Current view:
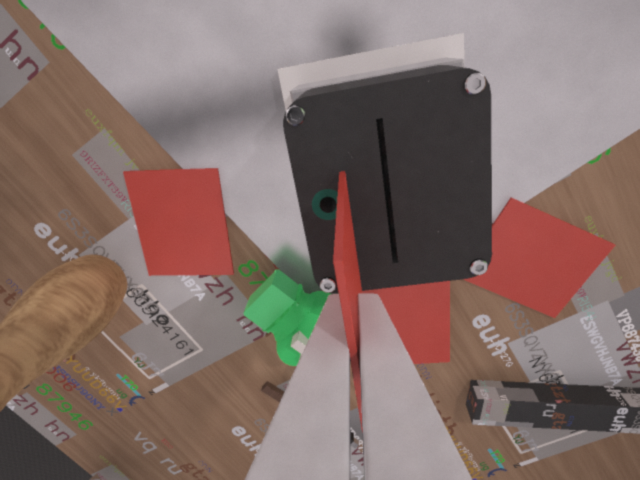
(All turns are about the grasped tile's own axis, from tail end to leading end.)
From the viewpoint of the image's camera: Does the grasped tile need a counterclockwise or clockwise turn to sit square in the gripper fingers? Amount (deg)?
6.3° clockwise
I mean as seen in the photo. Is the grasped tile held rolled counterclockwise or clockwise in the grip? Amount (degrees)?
6.3° counterclockwise
